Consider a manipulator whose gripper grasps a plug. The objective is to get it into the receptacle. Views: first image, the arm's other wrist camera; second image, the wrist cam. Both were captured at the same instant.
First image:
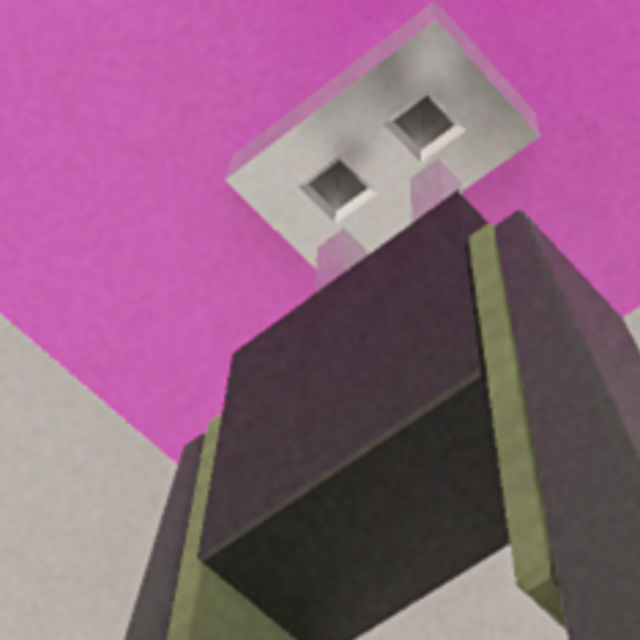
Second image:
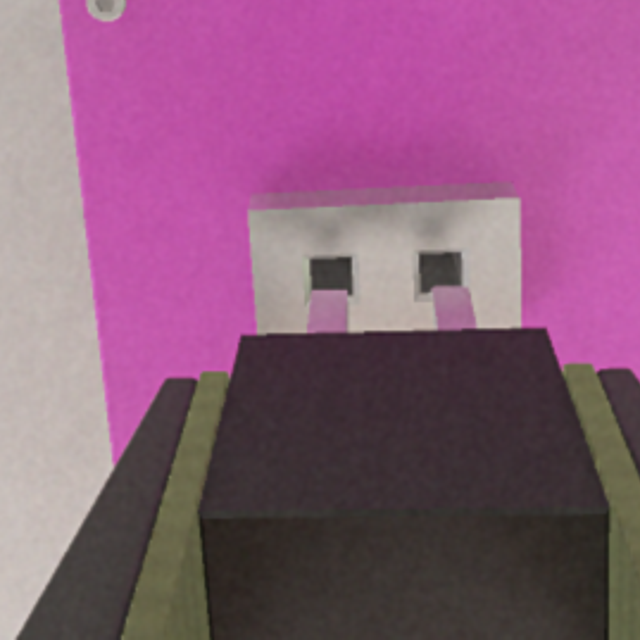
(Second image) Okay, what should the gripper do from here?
Swing the plug's rear end 2.0 degrees right, pivoting on its tip. Shift the plug 1 mm farther from the camera. Then slide it straight in.
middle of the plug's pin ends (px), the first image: (388, 215)
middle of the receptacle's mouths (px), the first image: (380, 158)
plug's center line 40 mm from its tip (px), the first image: (395, 521)
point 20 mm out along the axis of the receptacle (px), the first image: (375, 268)
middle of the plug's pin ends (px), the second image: (390, 305)
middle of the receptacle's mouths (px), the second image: (386, 278)
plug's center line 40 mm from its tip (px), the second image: (404, 597)
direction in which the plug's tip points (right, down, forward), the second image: [0.07, -0.24, 0.97]
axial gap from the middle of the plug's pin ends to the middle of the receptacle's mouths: 9 mm
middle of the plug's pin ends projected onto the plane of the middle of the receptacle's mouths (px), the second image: (385, 265)
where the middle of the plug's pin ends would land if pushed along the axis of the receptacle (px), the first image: (389, 167)

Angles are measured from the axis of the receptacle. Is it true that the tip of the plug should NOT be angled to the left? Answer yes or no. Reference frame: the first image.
yes

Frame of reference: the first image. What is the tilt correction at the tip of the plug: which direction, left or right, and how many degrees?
Right, 1.6°
